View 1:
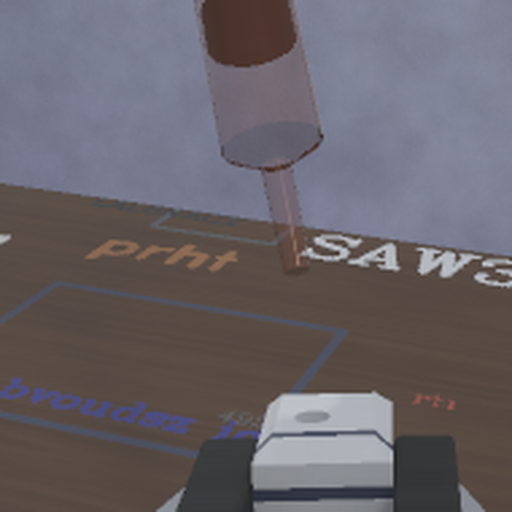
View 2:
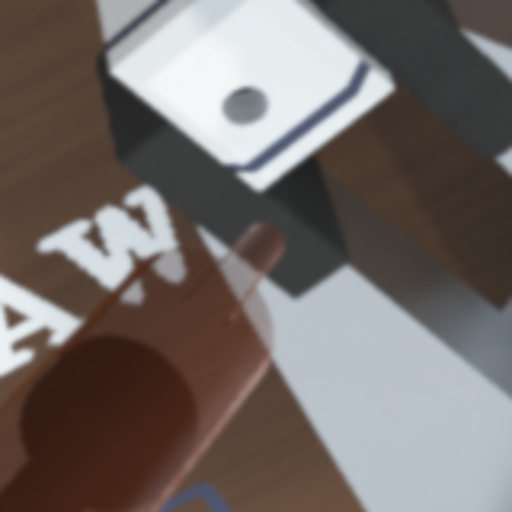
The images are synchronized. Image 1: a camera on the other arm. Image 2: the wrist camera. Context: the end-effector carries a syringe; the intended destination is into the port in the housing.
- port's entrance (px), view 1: (312,416)
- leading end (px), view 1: (297,271)
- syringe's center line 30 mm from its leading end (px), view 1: (258,74)
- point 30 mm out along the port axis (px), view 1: (303,202)
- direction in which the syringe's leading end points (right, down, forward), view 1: [0.21, 0.93, -0.30]
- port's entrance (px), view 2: (245,106)
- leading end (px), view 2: (266,240)
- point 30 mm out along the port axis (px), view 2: (295,302)
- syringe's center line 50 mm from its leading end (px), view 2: (47,496)
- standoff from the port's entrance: 20.6 mm
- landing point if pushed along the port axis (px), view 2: (233,111)
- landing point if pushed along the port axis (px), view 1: (303,416)
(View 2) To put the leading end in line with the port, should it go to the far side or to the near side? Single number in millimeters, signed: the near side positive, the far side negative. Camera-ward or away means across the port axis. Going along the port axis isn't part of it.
0.3
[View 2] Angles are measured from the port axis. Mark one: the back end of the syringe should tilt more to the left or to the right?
right
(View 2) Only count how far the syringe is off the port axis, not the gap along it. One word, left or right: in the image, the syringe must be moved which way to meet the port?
right
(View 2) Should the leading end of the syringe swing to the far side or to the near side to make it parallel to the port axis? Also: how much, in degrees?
near side, 22°
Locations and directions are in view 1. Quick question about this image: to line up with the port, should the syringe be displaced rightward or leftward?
It should be displaced rightward.
